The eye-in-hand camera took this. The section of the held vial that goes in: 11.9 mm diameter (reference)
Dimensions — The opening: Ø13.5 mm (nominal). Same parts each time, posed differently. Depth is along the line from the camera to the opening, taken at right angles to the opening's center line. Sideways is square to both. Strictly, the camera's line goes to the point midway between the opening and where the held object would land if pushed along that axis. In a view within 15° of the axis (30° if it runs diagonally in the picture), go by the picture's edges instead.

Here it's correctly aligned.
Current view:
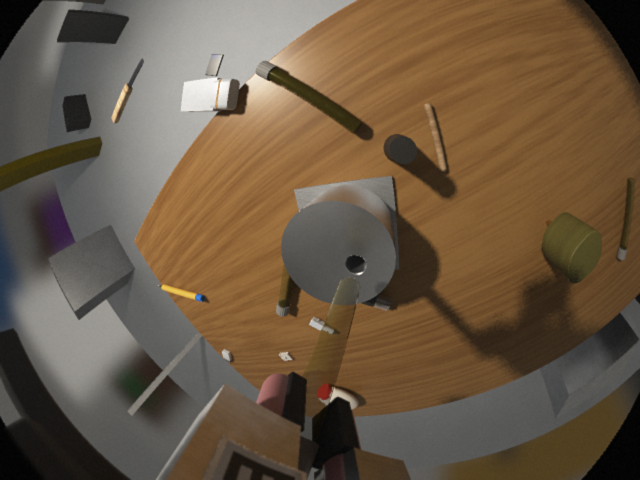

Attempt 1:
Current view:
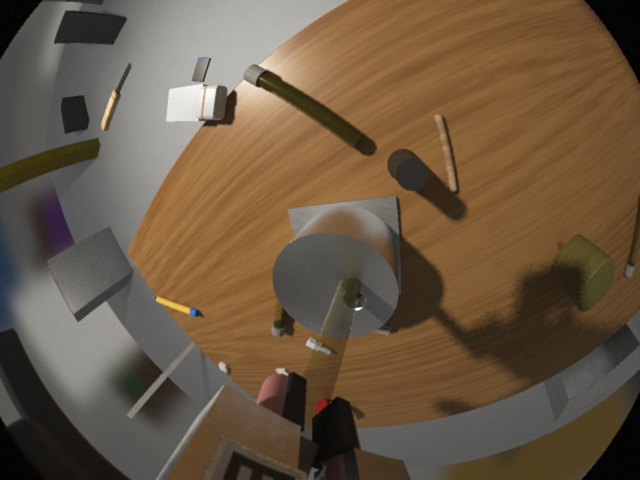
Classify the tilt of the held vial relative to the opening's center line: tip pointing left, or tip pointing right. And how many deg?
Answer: 0°
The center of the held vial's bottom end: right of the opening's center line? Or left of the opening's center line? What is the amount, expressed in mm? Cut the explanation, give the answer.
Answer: 4.4 mm left
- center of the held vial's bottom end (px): (349, 285)

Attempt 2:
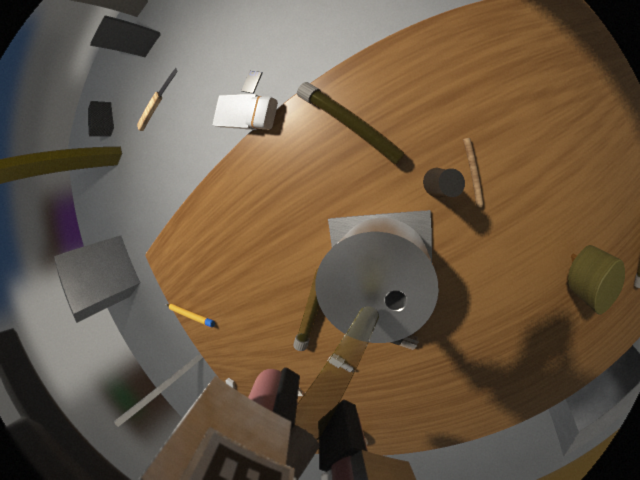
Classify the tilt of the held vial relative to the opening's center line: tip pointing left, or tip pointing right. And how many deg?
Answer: 5° right
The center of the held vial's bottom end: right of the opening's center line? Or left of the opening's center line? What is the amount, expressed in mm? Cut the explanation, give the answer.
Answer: 14.2 mm left
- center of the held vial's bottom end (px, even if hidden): (369, 314)

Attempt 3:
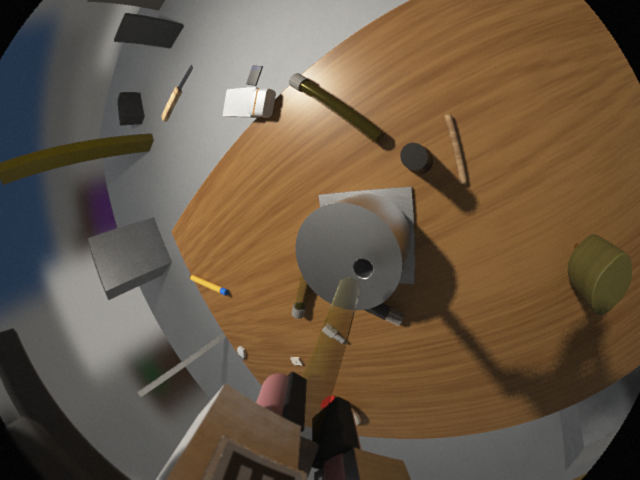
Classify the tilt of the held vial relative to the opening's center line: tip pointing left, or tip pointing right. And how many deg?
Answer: 13° left
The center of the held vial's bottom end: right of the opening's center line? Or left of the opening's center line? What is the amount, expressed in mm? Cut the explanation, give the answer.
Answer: 0.0 mm
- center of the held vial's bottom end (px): (349, 285)

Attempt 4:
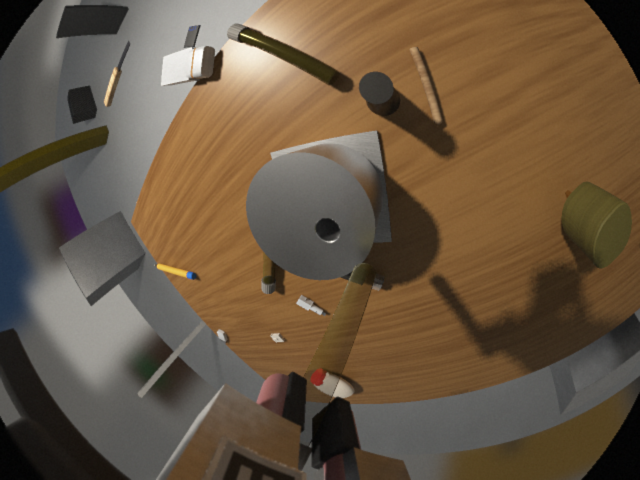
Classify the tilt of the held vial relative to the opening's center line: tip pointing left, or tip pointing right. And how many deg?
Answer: 1° right
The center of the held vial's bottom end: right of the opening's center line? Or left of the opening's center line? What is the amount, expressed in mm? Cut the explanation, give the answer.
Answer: 26.6 mm right
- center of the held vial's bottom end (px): (365, 271)

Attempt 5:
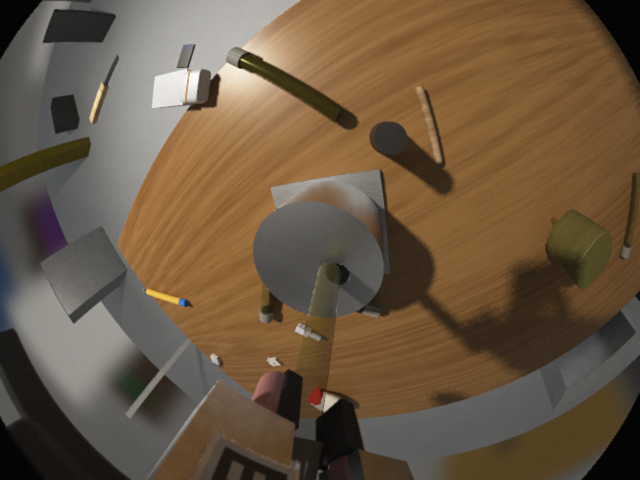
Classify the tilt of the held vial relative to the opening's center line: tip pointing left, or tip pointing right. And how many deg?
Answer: 7° left
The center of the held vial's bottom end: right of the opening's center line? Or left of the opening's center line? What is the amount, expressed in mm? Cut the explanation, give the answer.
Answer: 4.5 mm left
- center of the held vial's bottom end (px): (329, 270)
